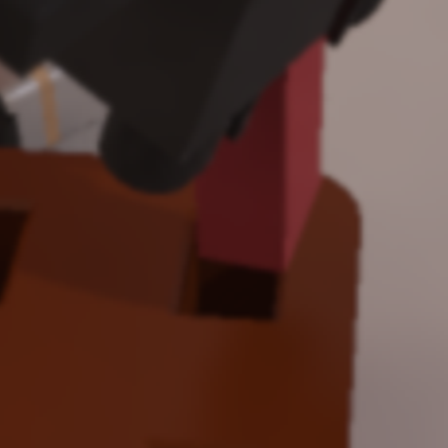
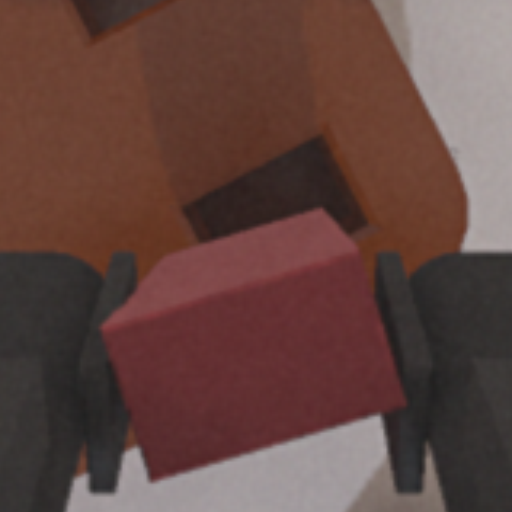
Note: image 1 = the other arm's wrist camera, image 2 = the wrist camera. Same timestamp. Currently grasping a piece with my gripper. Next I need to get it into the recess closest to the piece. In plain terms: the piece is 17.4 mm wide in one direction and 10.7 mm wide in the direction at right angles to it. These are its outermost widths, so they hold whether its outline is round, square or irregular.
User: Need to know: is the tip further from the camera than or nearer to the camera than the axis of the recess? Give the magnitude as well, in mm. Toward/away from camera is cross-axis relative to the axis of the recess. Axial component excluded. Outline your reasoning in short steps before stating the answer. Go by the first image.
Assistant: Tip at (261, 220), recess at (232, 263)
Gap along the axis ≈ 11.4 mm
Pushed straight in, it lands at (261, 288)
Its miss has a component of 26.1 px nearer to the camera
Scale that way ≈ 5.14 px/mm
Offset = 26.1 / 5.14 = 5.1 mm
So: 5.1 mm nearer
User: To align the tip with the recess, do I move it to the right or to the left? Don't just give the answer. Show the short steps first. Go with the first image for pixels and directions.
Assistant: Tip at (261, 220), recess at (232, 263)
Gap along the axis ≈ 11.4 mm
Pushed straight in, it lands at (261, 288)
Its miss has a component of 28.7 px to the right
Scale that way ≈ 7.7 px/mm
Offset = 28.7 / 7.7 = 3.7 mm
So: Left
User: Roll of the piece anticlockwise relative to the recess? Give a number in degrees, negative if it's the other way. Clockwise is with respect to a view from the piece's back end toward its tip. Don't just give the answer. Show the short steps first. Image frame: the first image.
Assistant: Across its tip, its midline runs from (219, 212) to (303, 227)
Matched to the recess, that would run from (217, 217) to (304, 222)
So it's rolled about 11° clockwise
So: -11
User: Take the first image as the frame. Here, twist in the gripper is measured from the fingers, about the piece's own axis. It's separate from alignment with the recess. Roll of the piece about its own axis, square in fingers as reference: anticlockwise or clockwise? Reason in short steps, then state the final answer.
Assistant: Across its tip, its midline runs from (219, 212) to (303, 227)
Square in the fingers, that would run from (225, 205) to (298, 235)
So it's rolled about 17° anticlockwise
So: Anticlockwise
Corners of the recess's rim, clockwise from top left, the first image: (194, 214), (284, 219), (273, 315), (175, 310)
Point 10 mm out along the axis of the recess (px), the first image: (231, 203)
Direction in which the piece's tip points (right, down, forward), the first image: [-0.02, 0.70, 0.72]
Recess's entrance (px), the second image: (275, 216)
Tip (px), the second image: (257, 279)
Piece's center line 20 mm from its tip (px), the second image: (256, 313)
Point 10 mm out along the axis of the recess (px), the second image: (277, 223)
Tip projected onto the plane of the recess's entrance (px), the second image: (257, 266)
